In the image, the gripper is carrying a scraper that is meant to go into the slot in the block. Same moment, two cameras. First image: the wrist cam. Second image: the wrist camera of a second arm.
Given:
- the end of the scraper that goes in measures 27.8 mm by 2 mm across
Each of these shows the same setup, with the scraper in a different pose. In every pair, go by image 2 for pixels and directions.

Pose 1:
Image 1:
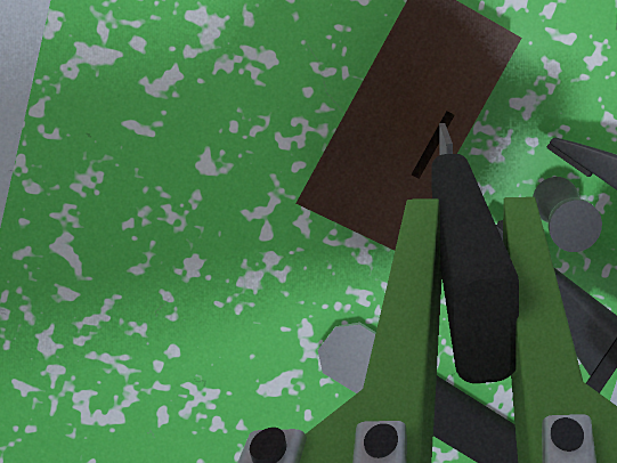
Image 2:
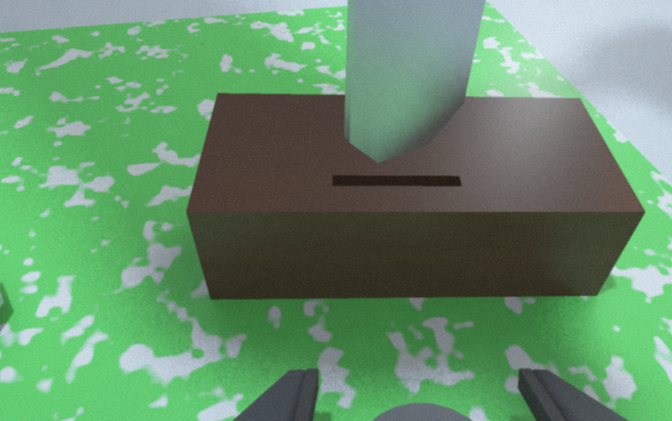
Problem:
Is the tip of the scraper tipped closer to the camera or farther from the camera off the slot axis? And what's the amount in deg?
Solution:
Farther, 1 degree
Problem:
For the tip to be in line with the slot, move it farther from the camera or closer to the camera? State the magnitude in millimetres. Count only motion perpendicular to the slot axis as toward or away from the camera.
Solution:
Farther, 3.2 mm
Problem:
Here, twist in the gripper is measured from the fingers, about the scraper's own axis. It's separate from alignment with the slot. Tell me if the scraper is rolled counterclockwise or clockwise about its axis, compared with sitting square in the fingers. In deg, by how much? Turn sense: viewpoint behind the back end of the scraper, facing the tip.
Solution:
0 degrees
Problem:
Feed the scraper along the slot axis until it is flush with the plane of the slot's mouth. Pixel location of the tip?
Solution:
(398, 190)
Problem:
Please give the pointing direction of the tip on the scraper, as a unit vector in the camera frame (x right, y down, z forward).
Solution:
[-0.05, 0.66, 0.75]

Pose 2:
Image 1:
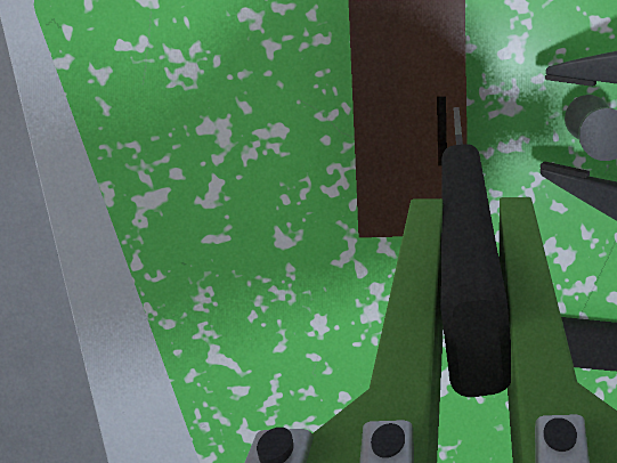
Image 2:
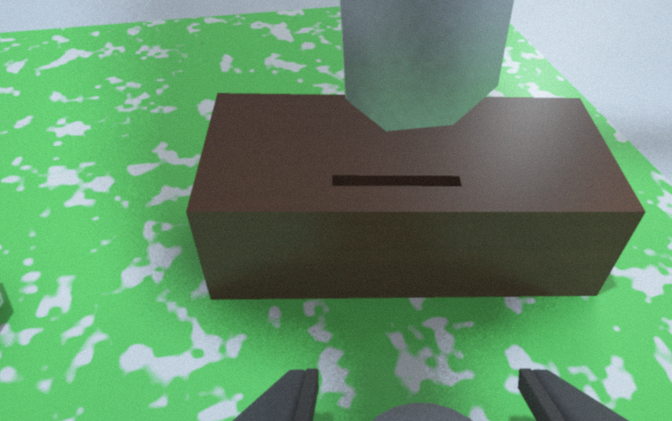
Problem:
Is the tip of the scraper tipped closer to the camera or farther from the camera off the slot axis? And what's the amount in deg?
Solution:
Farther, 2 degrees
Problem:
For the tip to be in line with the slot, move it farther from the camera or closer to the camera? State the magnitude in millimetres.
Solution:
Farther, 6.9 mm
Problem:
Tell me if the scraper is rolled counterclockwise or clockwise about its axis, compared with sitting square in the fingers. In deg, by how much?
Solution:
Counterclockwise, 5 degrees
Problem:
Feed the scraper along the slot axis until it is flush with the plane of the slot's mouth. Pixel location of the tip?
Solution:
(408, 202)
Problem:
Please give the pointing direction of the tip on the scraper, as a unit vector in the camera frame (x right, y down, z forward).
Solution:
[0.02, 0.65, 0.76]
